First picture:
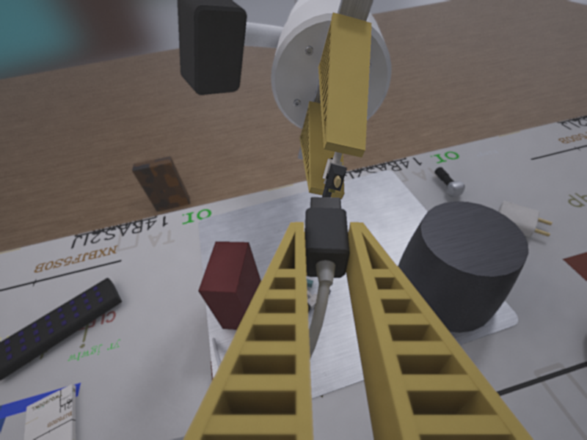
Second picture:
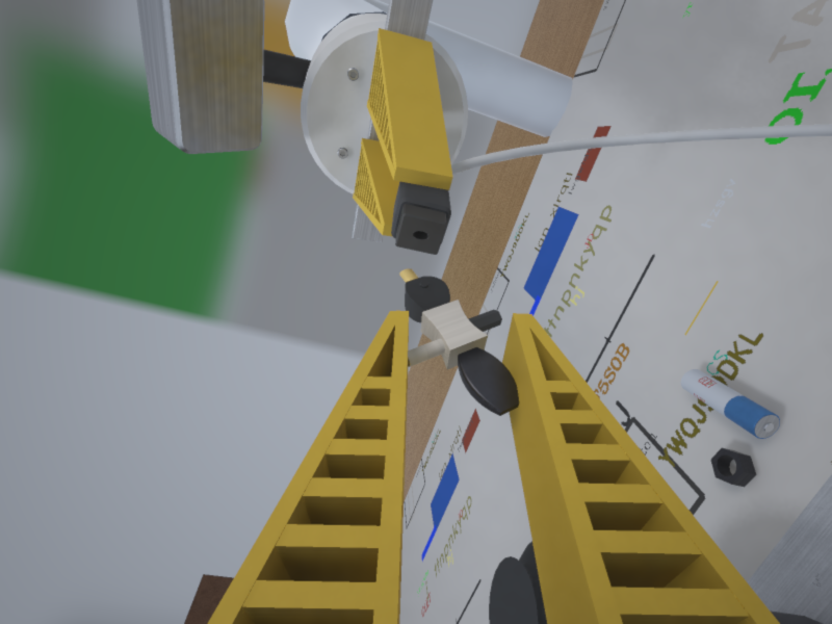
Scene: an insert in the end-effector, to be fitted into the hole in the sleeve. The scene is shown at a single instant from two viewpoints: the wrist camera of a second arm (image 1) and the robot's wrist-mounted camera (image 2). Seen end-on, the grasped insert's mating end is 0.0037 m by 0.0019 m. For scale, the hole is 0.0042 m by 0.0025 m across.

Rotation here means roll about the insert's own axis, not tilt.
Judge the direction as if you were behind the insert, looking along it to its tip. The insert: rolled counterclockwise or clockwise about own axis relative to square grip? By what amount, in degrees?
2° clockwise
